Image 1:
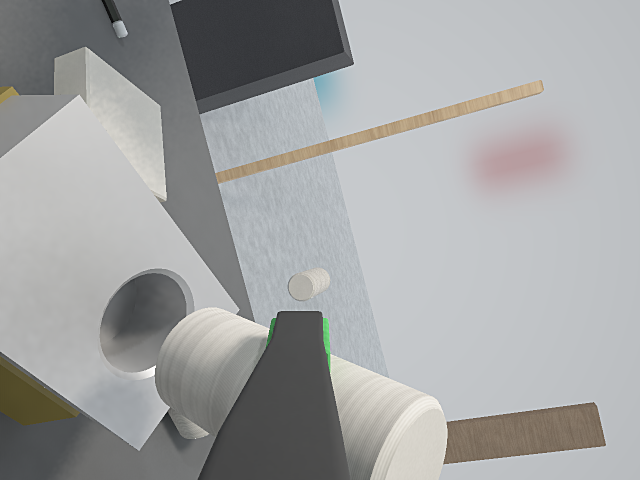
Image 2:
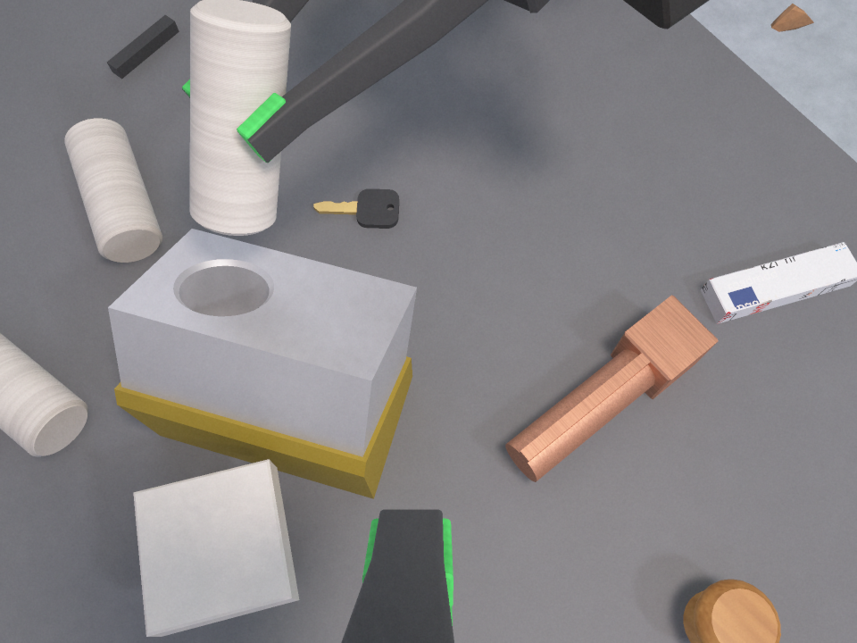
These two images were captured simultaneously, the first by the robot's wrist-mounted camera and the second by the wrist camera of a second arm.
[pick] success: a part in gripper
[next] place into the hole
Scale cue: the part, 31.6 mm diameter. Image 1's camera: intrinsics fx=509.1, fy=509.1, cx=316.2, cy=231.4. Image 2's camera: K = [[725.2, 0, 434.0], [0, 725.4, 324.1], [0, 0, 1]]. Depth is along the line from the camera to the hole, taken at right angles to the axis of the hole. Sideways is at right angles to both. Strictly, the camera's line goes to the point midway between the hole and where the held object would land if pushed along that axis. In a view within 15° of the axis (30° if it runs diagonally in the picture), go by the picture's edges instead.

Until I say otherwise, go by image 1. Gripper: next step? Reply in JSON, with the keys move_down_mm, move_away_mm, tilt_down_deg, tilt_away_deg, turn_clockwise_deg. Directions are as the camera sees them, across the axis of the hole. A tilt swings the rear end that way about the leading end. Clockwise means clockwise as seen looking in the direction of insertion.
{"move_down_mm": -3.6, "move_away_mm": 3.8, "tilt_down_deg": -3, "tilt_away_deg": 3, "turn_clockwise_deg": 0}
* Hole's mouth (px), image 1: (150, 324)
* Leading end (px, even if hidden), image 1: (197, 356)
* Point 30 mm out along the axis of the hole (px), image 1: (210, 348)
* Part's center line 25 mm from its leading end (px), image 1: (253, 386)
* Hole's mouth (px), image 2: (224, 286)
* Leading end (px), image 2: (233, 217)
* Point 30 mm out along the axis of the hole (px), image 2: (221, 221)
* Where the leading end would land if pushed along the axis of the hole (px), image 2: (235, 282)
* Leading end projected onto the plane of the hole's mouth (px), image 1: (137, 330)

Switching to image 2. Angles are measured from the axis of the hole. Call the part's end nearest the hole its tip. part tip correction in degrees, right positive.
4

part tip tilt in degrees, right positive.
-4
